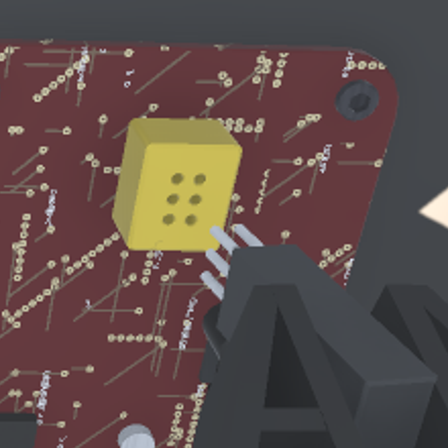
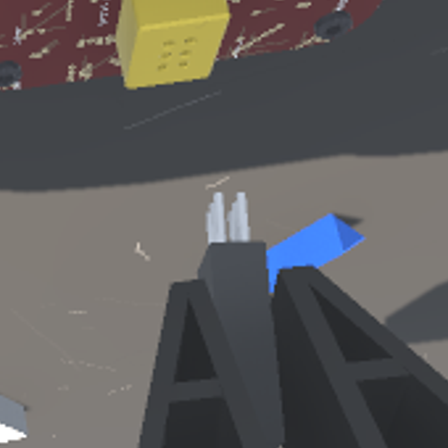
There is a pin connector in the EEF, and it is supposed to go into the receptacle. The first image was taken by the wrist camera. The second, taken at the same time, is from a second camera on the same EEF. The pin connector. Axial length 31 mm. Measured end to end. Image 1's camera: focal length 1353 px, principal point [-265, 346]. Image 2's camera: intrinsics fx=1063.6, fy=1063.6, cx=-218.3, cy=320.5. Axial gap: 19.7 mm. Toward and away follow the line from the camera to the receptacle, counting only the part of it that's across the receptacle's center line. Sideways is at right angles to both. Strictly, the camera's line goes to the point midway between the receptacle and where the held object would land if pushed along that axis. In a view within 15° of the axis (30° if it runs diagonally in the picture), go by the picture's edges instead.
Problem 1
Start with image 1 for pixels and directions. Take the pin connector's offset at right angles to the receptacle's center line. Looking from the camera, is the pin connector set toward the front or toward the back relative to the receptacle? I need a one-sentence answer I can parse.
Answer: It is set toward the front.
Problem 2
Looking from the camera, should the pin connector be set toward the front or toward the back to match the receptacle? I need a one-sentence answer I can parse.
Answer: It should be set toward the back.
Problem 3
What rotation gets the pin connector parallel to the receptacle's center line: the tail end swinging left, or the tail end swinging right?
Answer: left
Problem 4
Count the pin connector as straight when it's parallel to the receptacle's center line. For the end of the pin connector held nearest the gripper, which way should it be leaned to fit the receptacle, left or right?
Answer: left
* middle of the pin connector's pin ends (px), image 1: [222, 252]
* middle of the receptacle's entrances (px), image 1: [184, 200]
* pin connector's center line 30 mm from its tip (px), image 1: [384, 419]
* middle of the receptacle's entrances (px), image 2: [176, 55]
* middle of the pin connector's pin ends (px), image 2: [225, 203]
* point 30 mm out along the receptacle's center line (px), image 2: [228, 271]
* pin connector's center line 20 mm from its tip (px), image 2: [238, 360]
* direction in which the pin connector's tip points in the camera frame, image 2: [0.06, -0.94, 0.34]
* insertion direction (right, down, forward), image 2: [-0.06, -0.93, 0.37]
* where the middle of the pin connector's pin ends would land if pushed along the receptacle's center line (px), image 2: [191, 68]
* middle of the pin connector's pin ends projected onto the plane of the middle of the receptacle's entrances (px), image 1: [168, 170]
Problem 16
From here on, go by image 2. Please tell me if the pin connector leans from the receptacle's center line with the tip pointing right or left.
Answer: right
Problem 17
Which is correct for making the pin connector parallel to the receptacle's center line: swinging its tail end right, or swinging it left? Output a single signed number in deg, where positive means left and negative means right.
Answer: -7
